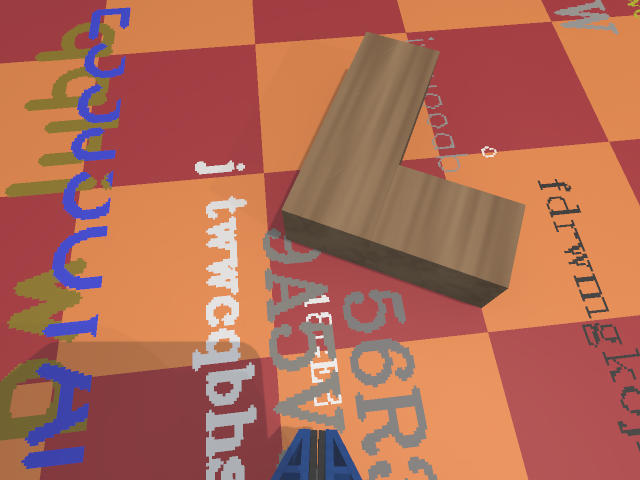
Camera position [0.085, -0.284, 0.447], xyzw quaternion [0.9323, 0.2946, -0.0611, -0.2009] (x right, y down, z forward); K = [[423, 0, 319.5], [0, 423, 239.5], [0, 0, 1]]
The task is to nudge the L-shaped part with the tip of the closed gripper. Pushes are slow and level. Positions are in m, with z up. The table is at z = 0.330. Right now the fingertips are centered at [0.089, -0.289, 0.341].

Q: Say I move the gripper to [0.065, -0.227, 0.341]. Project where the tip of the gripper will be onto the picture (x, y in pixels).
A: [376, 205]

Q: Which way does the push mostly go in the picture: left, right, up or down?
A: up

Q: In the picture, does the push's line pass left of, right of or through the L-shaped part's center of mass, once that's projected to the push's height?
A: Through it

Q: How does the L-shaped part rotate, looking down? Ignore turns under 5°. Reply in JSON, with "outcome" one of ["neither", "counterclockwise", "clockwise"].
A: {"outcome": "neither"}
